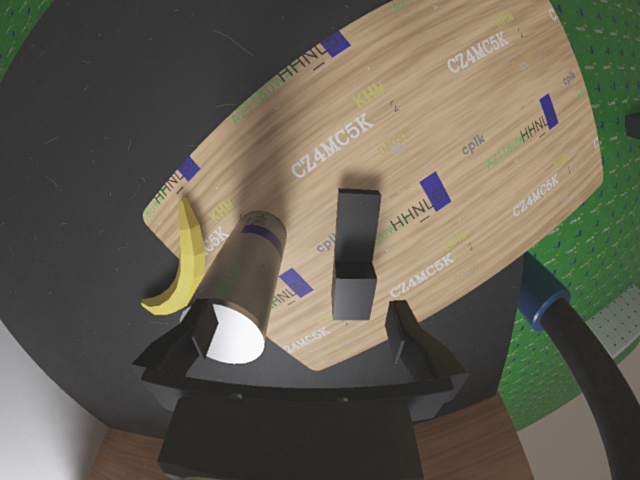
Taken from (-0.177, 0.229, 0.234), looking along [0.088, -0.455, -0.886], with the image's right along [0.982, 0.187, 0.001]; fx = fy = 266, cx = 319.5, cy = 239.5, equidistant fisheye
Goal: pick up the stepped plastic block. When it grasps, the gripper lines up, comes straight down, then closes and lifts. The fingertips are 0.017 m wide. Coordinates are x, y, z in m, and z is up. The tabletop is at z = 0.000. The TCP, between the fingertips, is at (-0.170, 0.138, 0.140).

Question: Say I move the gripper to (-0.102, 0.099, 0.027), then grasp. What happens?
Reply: It's held firmly, and lifts cleanly.

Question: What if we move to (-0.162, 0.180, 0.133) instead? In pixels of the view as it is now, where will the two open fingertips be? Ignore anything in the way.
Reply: (233, 235) and (427, 234)

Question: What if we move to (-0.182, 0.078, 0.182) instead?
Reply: (187, 423) and (337, 438)

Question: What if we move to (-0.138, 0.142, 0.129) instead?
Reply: (278, 303) and (436, 298)

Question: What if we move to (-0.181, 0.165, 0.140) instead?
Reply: (190, 265) and (381, 266)
